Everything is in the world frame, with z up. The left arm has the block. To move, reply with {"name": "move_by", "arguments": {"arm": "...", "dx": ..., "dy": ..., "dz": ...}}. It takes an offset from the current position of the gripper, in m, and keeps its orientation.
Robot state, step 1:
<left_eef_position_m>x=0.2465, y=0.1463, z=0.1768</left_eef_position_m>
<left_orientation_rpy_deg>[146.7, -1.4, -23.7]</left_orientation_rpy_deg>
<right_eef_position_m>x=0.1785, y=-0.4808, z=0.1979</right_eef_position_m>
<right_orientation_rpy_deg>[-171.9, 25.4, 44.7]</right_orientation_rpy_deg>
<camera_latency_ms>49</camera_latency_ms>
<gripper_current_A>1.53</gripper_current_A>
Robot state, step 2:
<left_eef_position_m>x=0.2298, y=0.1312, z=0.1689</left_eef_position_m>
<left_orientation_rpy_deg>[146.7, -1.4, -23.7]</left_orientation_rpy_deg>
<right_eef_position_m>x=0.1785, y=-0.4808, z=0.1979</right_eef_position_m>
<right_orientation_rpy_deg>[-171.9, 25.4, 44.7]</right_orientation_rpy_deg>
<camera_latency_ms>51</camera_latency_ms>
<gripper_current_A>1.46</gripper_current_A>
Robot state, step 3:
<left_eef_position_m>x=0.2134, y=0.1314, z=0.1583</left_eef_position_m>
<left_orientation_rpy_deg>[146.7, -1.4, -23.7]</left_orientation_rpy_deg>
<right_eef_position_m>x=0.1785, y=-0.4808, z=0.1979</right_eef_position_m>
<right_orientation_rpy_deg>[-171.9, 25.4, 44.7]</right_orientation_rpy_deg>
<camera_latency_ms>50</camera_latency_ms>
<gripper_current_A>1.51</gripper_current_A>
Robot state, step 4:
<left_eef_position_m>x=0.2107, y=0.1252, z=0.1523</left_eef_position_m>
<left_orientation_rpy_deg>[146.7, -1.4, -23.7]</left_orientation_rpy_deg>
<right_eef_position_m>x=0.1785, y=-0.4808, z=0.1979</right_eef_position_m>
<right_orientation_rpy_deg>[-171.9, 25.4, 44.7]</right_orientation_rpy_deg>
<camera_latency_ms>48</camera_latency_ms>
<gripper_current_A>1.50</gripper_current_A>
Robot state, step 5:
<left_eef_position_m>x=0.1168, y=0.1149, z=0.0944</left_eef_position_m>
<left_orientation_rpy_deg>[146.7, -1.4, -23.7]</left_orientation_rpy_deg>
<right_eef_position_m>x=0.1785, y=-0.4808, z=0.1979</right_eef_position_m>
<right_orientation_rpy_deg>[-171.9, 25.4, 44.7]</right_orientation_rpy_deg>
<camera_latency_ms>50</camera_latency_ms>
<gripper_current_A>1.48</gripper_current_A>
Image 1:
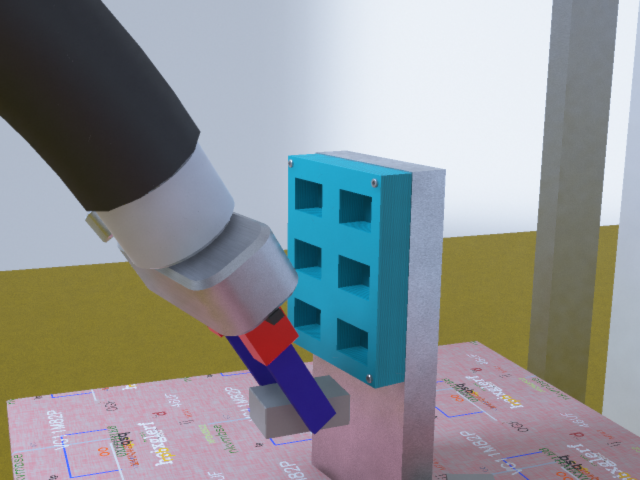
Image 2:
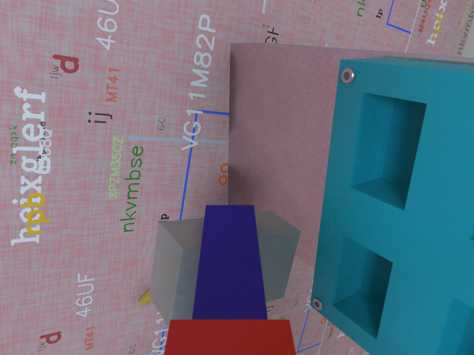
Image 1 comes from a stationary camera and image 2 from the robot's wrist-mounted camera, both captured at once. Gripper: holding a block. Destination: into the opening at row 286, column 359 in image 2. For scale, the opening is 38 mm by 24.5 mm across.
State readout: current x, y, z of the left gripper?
x=0.1168, y=0.1149, z=0.0944
